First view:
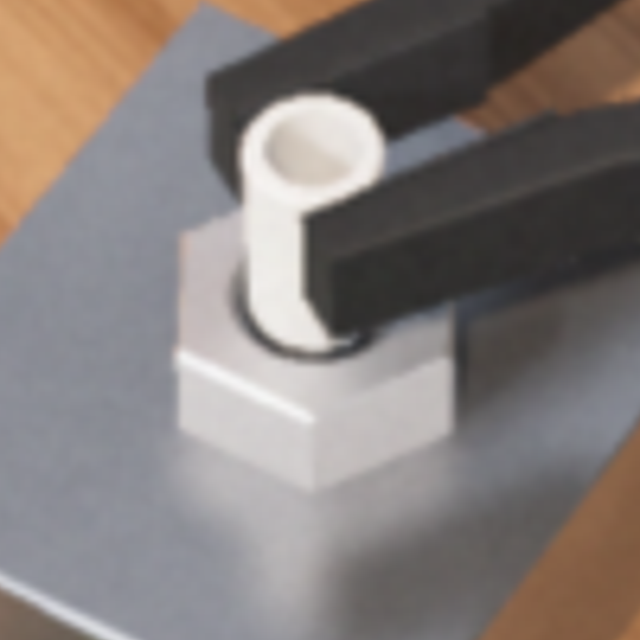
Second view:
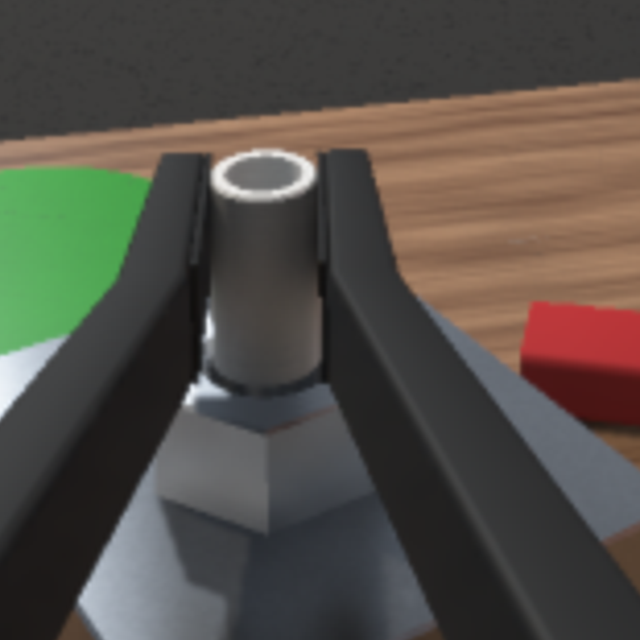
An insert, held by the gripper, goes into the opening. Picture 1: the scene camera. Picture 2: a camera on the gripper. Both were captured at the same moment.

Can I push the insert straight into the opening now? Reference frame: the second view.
Yes. It's lined up and straight, so guide it straight in.
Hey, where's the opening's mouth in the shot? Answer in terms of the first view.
[316, 294]
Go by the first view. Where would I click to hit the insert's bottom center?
[318, 294]
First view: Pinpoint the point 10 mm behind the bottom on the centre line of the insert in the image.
[315, 219]
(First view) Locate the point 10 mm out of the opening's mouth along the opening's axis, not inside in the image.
[314, 219]
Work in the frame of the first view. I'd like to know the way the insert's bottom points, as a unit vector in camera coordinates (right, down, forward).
[0.02, 0.58, 0.81]
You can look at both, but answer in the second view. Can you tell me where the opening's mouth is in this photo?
[268, 355]
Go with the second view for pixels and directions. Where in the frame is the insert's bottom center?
[266, 354]
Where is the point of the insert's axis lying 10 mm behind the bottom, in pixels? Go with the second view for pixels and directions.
[264, 260]
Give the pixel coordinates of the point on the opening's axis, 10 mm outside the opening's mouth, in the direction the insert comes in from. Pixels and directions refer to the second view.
[266, 261]
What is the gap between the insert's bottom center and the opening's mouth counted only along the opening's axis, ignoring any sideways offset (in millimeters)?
0.1
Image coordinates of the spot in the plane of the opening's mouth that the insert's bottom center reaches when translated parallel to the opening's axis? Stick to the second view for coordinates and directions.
[266, 356]
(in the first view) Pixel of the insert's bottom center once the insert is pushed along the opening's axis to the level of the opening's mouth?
[318, 296]
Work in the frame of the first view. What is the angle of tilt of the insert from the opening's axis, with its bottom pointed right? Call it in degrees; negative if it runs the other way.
0
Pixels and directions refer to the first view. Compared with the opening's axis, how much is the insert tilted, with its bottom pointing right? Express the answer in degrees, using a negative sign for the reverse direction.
0
